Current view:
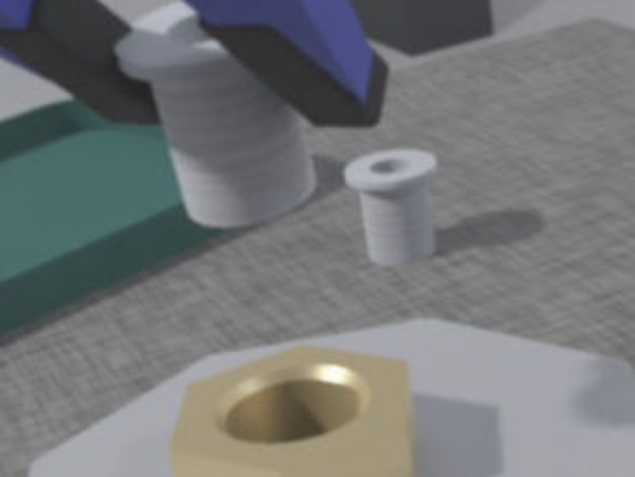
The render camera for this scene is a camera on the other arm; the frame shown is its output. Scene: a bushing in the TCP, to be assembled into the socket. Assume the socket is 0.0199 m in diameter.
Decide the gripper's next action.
Swing the bushing's rear end 4° right and 6° away from the camera, pivoting on its lower end. Then guide it straight in.

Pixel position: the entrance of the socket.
(291, 403)

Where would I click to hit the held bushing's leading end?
(251, 193)

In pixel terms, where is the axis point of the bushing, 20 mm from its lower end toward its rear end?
(215, 57)

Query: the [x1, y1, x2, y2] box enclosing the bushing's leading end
[187, 162, 315, 227]

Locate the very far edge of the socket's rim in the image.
(286, 372)

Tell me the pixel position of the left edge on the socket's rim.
(223, 415)

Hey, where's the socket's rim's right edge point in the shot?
(360, 390)

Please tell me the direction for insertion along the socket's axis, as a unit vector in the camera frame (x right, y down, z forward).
[0.13, 0.90, 0.41]

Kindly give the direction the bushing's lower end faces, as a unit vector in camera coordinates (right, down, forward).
[0.18, 0.84, 0.51]

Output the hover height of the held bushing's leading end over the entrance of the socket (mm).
32.4 mm

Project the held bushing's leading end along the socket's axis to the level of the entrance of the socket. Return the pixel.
(289, 404)

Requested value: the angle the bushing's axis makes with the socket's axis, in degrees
8°
